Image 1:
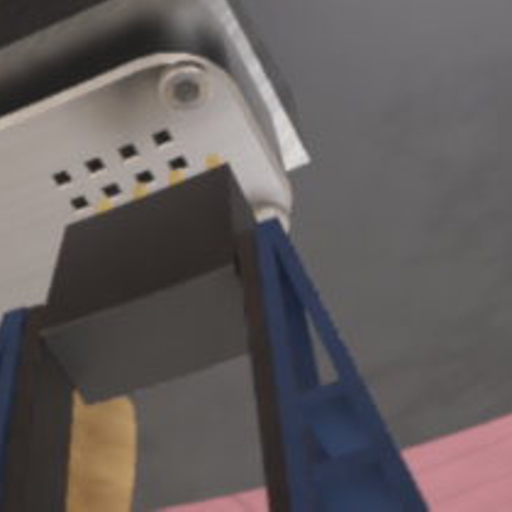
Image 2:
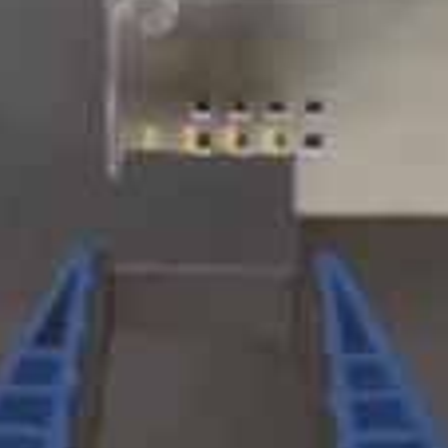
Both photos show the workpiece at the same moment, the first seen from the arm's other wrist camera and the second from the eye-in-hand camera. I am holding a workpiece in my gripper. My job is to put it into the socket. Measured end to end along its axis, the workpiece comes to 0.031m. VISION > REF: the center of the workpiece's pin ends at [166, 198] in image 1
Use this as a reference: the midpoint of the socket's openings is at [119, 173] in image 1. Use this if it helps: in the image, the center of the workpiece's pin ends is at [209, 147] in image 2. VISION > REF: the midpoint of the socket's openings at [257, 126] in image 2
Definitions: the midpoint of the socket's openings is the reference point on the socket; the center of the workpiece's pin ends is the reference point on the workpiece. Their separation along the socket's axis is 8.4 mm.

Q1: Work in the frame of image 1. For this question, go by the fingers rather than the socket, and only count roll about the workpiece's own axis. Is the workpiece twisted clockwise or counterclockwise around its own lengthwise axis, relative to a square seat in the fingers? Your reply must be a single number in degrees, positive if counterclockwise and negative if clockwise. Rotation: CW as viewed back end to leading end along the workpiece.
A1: 0.1
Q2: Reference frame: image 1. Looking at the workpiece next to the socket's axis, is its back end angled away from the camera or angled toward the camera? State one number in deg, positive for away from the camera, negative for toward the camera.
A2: -10.6
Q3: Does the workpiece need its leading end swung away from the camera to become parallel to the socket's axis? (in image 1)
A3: No
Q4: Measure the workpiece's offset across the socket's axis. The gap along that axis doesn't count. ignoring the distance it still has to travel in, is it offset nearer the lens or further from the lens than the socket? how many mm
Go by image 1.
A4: nearer the lens, 2 mm
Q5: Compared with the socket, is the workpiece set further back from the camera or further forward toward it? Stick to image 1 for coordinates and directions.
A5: Further forward
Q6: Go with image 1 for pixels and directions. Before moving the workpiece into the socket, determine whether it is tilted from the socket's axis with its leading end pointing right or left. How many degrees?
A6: 3.7 degrees right
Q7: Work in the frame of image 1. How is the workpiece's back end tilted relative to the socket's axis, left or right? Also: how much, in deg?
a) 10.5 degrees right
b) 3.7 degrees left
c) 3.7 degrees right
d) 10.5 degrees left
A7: b
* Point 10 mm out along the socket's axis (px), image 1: [119, 220]
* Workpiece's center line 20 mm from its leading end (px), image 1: [161, 283]
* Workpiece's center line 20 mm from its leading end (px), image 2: [205, 244]
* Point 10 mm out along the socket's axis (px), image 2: [259, 157]
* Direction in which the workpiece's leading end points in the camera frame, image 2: [0.02, -0.46, 0.89]
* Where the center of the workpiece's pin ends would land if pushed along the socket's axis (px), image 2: [210, 121]
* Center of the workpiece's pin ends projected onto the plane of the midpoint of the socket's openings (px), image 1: [164, 159]
